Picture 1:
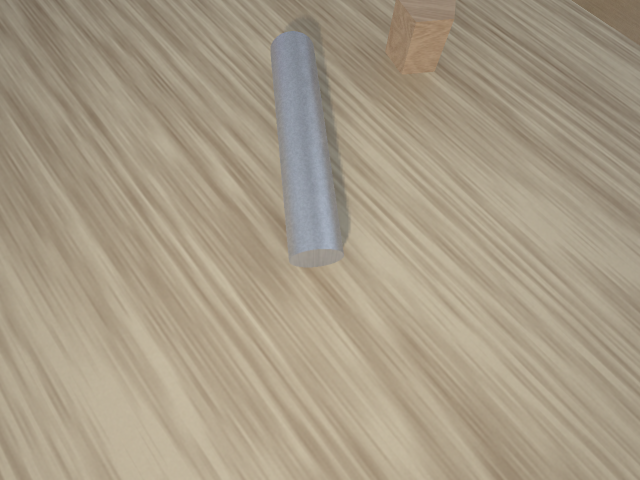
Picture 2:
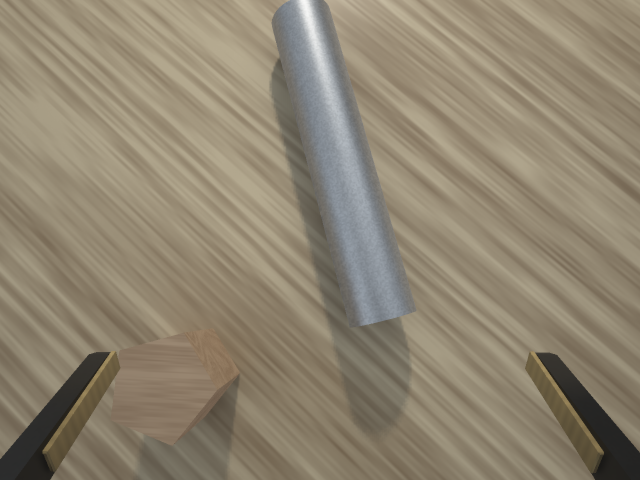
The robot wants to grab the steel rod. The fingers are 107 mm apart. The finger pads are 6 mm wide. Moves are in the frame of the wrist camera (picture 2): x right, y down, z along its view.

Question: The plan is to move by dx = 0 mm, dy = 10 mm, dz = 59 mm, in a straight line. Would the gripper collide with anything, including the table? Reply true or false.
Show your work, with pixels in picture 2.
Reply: Path of the gripper's tip: [322, 359] to [322, 342]
Height above the table: 97 mm to 37 mm
After 51 mm, a finger hits the pentagonal block at [183, 349].
Answer: true

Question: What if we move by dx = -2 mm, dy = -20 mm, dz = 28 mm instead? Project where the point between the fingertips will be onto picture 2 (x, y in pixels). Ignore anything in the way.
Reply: [314, 274]

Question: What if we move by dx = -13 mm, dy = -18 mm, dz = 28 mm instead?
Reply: [280, 280]

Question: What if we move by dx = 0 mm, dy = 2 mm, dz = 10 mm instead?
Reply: [321, 357]
